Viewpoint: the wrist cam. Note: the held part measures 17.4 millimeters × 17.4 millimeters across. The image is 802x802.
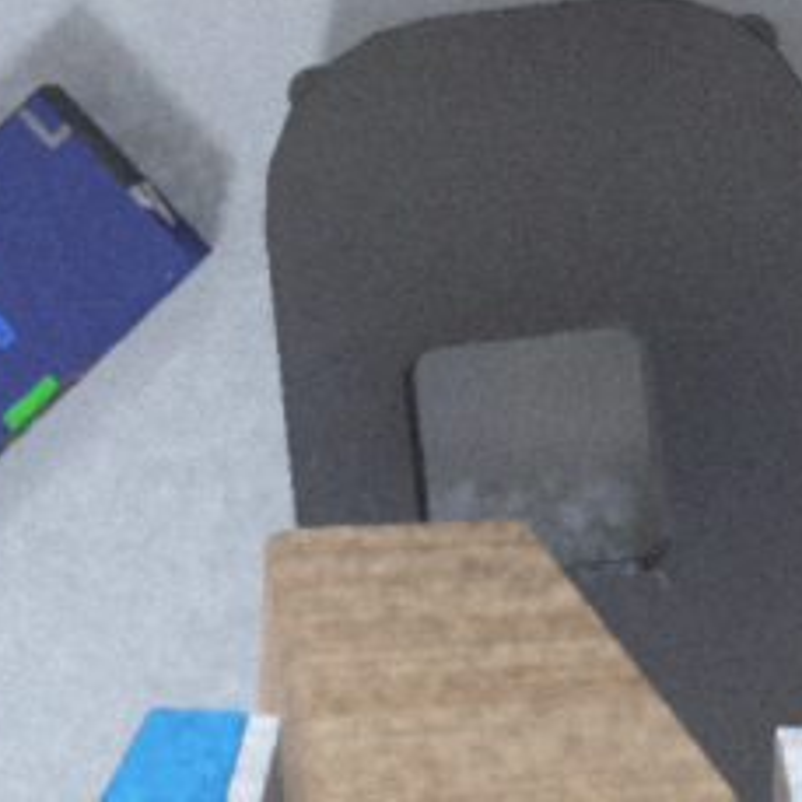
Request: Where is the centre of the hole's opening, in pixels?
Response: (536, 456)
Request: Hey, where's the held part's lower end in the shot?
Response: (396, 664)
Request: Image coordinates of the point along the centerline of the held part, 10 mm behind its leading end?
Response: (419, 730)
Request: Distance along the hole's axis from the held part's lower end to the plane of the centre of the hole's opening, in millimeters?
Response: Can't tell exactly when looking along the axis: about 29 to 43 mm. A side view would settle it.
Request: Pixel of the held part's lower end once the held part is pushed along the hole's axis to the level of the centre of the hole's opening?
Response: (438, 516)
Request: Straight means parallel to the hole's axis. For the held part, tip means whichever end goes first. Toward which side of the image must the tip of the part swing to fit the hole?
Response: Right
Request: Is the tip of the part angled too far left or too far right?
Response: Too far left
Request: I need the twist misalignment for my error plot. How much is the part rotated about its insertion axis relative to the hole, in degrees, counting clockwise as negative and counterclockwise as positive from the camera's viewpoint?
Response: -8°
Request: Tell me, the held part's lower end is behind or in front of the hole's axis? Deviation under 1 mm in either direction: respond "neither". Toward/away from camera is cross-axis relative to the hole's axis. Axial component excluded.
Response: behind
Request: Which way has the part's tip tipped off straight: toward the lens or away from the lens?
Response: Away from the lens, by 4°.
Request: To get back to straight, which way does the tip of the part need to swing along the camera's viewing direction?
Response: Toward the camera
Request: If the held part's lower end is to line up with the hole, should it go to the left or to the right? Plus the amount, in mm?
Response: 7.4 mm right
